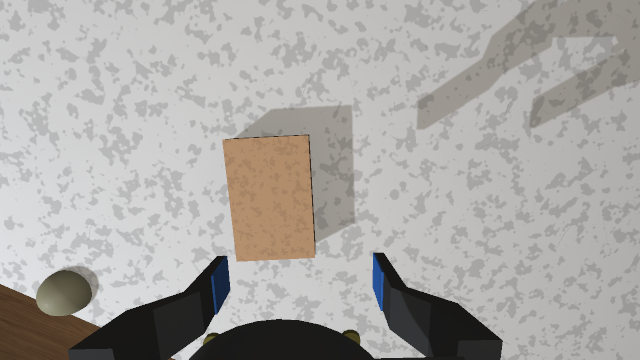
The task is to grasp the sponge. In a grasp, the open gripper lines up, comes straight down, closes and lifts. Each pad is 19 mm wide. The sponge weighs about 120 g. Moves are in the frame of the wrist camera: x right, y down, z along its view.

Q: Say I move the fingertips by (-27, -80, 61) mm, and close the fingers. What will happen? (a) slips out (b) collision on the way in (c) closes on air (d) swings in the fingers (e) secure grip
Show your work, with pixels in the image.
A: Open fingertips: (220, 134) and (319, 132)
Their height above the table: 19 mm
Way in: clear.
The fingers overlap it by 7 mm from their tips.
Width at the pads: 60 mm
Once gripped, the pads press on it head-on.
Weight: about 120 g
Center of mass: (273, 196), 45 mm horizontally from the middle of where it's gripped
The pads can hold that.
Answer: e

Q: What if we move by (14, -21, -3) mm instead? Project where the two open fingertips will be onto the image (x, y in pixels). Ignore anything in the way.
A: (256, 232) and (403, 229)

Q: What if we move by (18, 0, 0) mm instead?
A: (265, 273) and (409, 269)

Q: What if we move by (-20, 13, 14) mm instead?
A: (202, 288) and (331, 285)

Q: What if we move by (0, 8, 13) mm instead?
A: (237, 278) and (367, 275)

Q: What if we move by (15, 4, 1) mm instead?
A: (259, 281) and (402, 278)

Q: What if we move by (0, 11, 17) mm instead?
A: (239, 282) and (366, 279)

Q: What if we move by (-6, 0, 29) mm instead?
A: (234, 256) and (352, 253)
